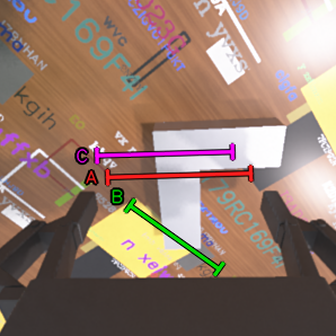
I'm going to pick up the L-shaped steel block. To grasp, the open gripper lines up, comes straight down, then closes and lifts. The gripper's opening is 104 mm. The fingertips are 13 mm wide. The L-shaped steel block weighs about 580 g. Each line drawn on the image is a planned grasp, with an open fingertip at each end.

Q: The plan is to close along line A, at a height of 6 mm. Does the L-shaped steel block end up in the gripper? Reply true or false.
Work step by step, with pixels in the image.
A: Open fingertips: (107, 177) and (250, 173)
Way in: clear.
The fingers overlap it by 11 mm from their tips.
Width at the pads: 28 mm
Once gripped, the pads press on it head-on.
Weight: about 580 g
Center of mass: (198, 175), 14 mm horizontally from the middle of where it's gripped
The pads can hold that.
Answer: true
